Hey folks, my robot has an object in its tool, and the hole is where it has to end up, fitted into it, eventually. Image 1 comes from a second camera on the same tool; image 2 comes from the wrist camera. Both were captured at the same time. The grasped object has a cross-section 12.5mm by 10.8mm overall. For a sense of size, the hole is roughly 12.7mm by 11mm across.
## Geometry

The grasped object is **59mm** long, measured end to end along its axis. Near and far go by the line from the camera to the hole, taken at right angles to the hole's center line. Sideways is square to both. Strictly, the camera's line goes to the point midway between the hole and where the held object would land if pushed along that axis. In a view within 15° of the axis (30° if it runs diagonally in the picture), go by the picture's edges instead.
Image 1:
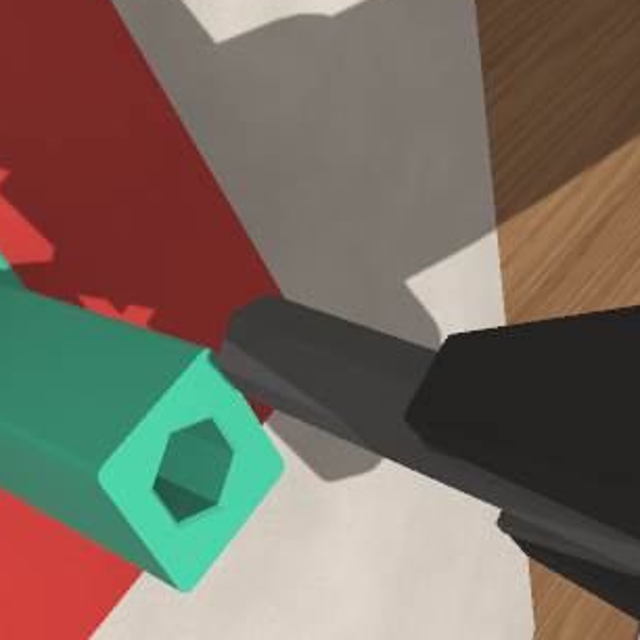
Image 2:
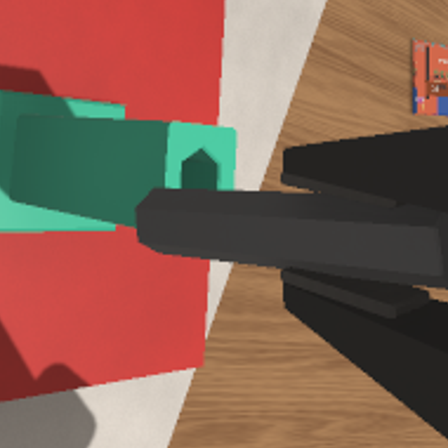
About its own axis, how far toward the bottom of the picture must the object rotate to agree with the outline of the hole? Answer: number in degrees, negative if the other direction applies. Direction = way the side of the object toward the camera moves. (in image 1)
-9

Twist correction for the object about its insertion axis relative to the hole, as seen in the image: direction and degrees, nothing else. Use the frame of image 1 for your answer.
clockwise 9°

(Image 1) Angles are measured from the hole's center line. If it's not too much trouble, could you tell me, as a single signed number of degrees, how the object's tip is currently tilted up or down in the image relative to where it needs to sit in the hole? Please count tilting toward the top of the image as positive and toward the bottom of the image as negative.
+3°

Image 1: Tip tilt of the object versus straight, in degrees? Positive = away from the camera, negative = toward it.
-3°

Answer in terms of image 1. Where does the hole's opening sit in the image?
(197, 471)

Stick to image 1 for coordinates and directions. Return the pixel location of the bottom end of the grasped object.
(252, 342)

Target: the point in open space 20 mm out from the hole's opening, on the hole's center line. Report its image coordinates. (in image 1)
(318, 525)

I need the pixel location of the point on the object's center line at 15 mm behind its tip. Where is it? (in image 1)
(347, 379)

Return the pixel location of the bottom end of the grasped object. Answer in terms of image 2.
(155, 220)

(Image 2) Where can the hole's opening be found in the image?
(201, 179)

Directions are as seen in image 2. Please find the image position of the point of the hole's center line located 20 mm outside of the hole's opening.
(278, 188)

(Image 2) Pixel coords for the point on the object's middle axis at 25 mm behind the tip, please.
(258, 228)

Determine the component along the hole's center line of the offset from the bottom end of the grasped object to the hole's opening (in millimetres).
2.2

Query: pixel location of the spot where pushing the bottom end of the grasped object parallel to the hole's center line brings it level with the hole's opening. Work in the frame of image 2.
(147, 218)

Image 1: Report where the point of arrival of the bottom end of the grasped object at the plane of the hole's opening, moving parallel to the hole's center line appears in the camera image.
(240, 339)

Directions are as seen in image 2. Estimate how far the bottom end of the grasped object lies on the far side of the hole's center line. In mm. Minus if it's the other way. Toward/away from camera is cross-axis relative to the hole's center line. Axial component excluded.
-13.3

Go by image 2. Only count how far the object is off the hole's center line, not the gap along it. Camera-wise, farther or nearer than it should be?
Nearer
